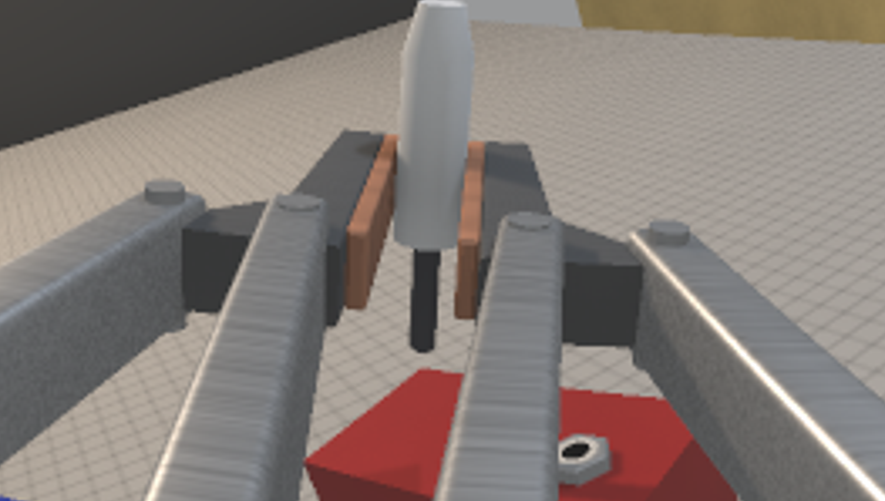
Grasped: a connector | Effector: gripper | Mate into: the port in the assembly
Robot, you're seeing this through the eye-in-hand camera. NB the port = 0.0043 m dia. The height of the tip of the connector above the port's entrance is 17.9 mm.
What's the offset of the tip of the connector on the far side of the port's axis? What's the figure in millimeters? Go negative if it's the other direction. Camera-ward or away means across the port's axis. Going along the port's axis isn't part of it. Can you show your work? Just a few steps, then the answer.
Lower end at (422,348), port at (575,451)
Gap along the axis ≈ 17.9 mm
Pushed straight in, it lands at (454,445)
Its miss has a component of 39.5 px to the far side
Scale that way ≈ 3.47 px/mm
Offset = 39.5 / 3.47 = 11.4 mm
=> 11.4
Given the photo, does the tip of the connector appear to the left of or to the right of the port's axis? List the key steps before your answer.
Lower end at (422,348), port at (575,451)
Gap along the axis ≈ 17.9 mm
Pushed straight in, it lands at (454,445)
Its miss has a component of 114.2 px left
Scale that way ≈ 6.65 px/mm
Offset = 114.2 / 6.65 = 17.2 mm
=> left
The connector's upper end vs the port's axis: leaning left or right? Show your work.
Lower end at (422,348)
50 mm back along its center line: (440,18)
If it were straight, that would be at (326,28)
The difference has a component of 113.4 px right
At about 7.28 px/mm, that's 113.4 / 7.28 = 15.6 mm
Its upper end leans asin(15.6 / 50) = 18° that way, so its lower end points left
=> right
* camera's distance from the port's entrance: 15.7 cm
